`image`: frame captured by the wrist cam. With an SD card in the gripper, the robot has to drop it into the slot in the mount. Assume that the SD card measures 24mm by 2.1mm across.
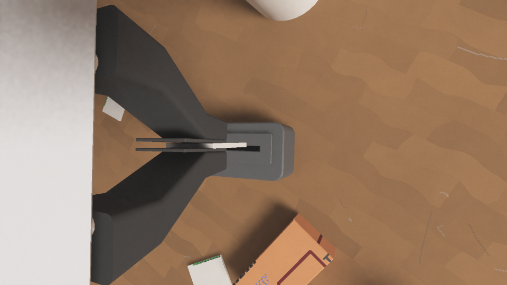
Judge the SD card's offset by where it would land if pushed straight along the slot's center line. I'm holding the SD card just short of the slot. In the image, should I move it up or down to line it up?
down
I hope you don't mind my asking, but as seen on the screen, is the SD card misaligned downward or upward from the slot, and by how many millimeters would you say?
Upward, 1.8 mm
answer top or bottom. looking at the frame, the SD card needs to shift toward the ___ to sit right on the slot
bottom
